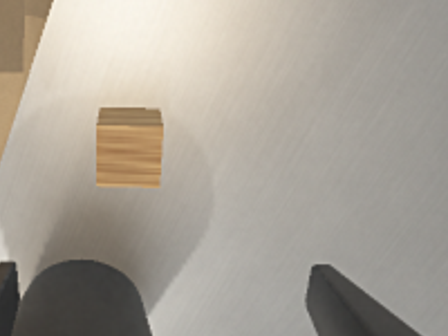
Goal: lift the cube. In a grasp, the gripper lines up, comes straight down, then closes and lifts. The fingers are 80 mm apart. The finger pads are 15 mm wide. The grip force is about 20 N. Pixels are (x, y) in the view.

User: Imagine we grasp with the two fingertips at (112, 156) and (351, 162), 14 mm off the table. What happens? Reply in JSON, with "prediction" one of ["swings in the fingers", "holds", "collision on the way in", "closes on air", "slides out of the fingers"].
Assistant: {"prediction": "collision on the way in"}
